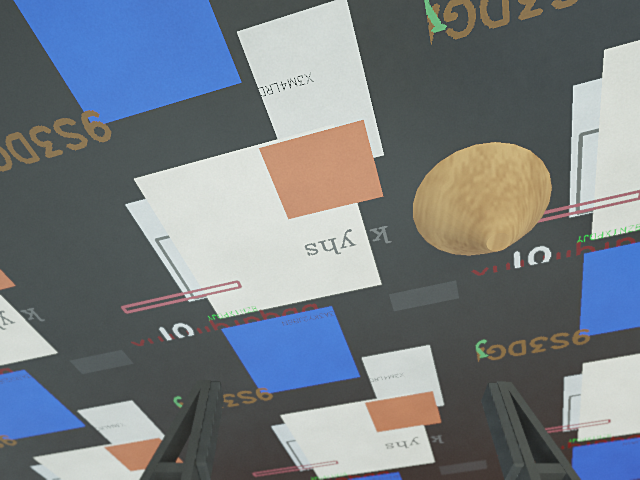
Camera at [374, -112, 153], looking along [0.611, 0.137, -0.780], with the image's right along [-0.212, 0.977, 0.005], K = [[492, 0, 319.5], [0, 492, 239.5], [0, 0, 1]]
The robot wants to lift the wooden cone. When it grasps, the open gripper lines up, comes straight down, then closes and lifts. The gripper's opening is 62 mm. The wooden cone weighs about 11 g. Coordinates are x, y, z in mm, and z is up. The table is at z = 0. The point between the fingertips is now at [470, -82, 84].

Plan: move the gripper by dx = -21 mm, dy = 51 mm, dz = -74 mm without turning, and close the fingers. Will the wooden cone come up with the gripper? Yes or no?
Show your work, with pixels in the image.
Open fingertips: [410, 185] and [589, 187]
Their height above the table: 10 mm
Way in: clear.
The fingers overlap it by 6 mm from their tips.
They meet a corner or a slope.
That's too steep for friction to hold.
Answer: No

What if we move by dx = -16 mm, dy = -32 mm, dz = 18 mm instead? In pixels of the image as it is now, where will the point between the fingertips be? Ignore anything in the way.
[207, 406]

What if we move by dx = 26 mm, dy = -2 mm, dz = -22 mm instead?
[321, 374]

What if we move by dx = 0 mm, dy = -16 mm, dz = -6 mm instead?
[287, 360]
